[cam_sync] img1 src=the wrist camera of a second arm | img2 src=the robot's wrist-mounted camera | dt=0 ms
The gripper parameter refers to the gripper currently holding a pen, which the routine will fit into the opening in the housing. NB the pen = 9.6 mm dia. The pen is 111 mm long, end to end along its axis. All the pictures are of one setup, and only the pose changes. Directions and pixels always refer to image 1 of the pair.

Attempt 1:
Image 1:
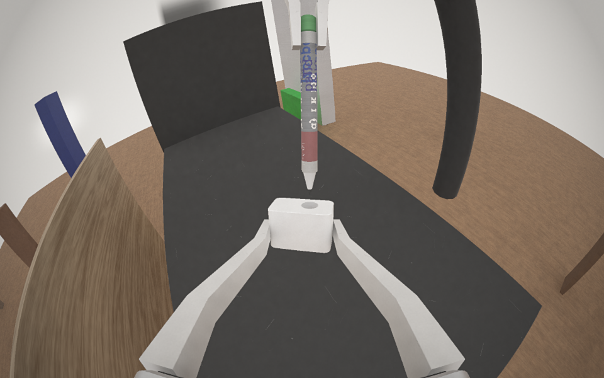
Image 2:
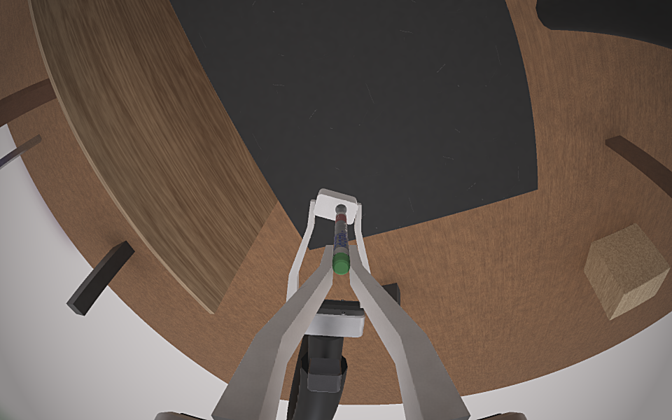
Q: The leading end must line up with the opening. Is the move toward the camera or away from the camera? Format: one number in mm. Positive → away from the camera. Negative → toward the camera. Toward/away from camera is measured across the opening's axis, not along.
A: 0.0
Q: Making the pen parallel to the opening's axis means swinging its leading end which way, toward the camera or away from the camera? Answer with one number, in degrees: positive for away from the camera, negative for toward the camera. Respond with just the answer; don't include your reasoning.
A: 0.0
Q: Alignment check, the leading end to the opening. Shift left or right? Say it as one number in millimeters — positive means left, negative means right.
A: 0.0

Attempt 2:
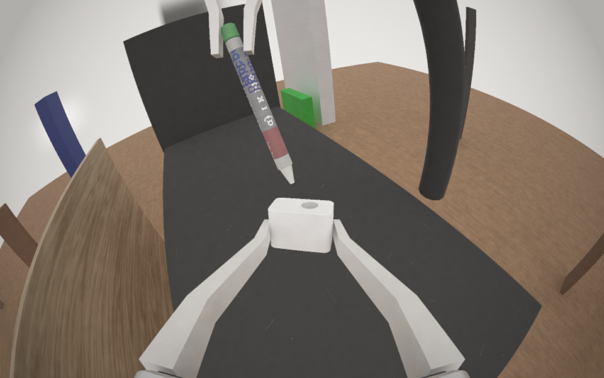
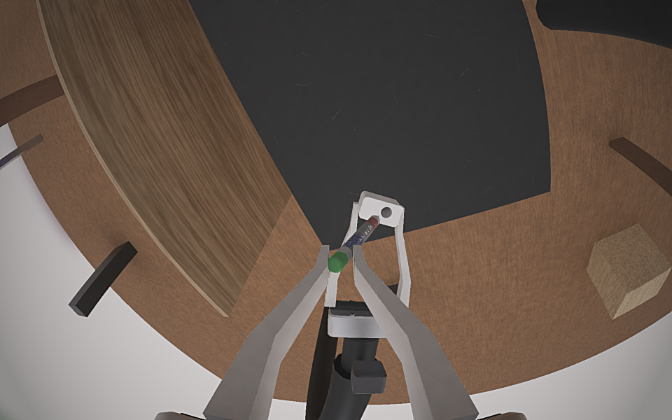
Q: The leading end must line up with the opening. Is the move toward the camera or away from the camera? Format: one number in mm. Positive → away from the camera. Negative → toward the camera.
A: 0.5
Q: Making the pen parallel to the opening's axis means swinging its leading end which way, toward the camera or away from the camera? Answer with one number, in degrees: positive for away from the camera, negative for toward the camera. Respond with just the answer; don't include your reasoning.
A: 0.0
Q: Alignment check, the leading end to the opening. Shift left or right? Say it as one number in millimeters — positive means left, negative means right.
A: -9.5

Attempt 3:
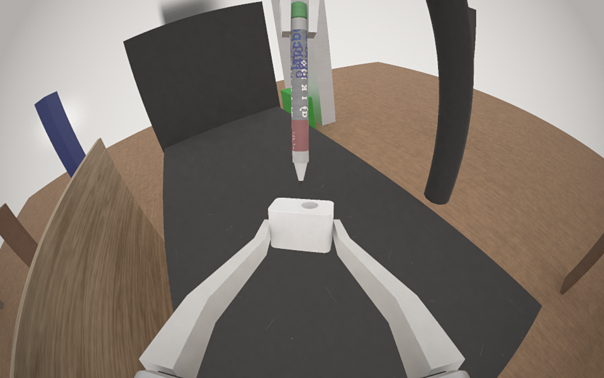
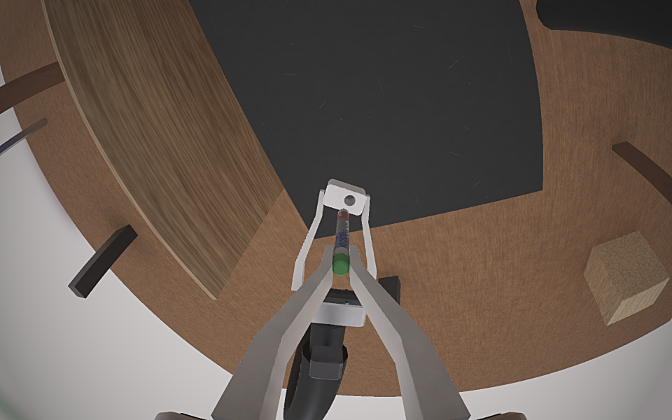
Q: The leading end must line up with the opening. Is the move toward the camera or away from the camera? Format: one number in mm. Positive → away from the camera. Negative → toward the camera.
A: 4.4
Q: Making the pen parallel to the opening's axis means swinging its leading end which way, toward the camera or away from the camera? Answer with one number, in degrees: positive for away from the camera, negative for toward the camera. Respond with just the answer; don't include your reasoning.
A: 0.0
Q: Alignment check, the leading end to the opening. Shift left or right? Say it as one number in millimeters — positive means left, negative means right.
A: -5.3

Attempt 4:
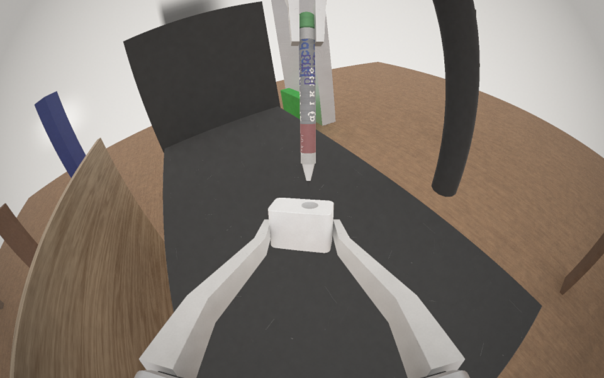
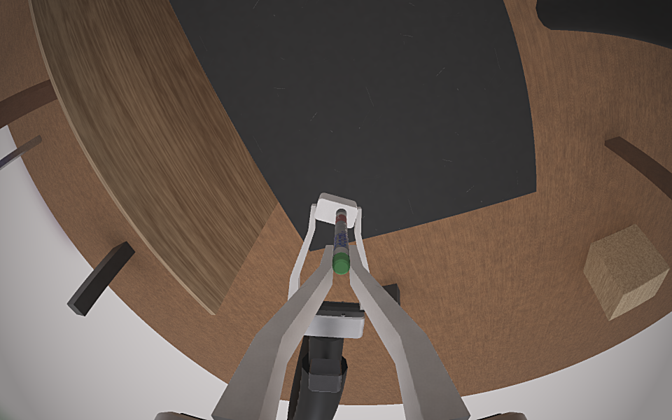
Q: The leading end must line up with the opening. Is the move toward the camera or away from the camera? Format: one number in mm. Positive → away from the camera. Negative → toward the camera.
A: -4.7
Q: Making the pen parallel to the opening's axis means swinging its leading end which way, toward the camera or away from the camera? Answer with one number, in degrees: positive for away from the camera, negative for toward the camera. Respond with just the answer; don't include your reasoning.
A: 0.3
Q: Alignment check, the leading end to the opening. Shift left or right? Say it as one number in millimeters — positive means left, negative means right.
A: -0.8
